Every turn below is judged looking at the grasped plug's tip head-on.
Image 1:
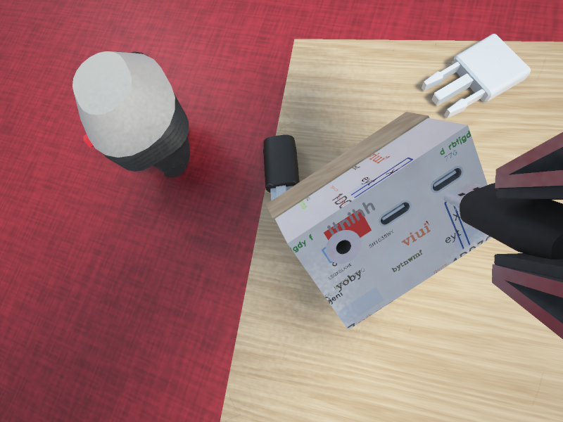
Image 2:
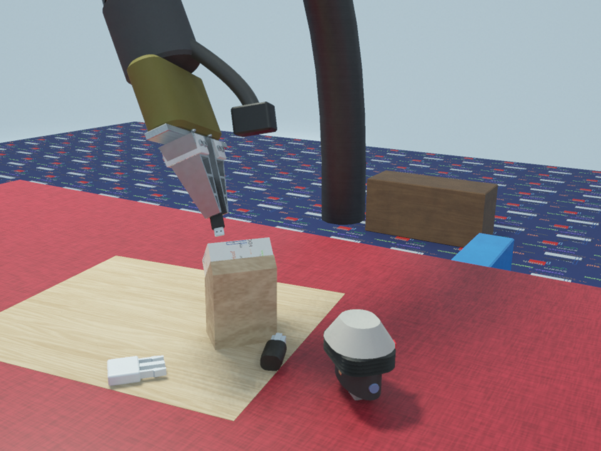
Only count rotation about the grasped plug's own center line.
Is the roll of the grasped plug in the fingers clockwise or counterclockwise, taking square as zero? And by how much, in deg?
Clockwise, 22°
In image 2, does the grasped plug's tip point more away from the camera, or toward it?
Toward
